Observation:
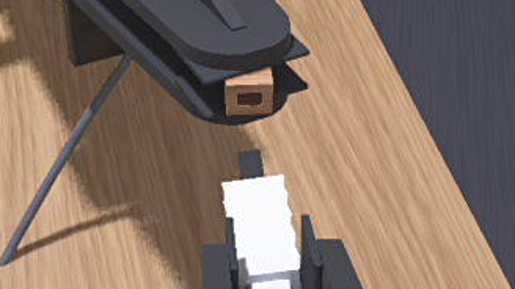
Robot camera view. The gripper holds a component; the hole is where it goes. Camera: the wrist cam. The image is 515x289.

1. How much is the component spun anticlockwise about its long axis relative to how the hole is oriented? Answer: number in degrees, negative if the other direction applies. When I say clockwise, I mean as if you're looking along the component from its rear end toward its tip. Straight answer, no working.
6.3
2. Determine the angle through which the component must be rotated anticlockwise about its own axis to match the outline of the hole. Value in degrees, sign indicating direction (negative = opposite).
-6.3
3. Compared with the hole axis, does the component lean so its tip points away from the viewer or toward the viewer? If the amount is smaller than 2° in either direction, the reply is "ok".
away
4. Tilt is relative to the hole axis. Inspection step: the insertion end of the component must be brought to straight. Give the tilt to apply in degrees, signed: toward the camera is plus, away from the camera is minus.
5.4°
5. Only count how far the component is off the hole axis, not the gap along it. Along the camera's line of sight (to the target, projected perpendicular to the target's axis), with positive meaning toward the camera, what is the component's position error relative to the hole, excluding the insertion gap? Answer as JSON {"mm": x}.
{"mm": -5}
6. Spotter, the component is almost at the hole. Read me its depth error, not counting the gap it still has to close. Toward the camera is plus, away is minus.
-5 mm
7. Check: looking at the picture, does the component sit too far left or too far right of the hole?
Too far left
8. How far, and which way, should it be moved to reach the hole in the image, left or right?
1 mm right
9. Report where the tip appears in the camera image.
(249, 155)
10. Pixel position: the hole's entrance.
(249, 99)
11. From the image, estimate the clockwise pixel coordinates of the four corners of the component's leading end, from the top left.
(237, 151), (260, 148), (261, 159), (238, 162)
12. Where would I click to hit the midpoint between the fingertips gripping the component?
(267, 283)
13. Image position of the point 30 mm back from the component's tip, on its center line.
(265, 265)
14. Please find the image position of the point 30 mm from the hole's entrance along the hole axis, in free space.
(261, 209)
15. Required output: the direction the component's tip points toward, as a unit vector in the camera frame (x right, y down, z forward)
[-0.03, -0.48, 0.87]
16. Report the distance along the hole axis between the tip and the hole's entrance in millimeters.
10 mm
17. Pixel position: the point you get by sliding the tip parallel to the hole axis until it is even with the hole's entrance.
(245, 120)
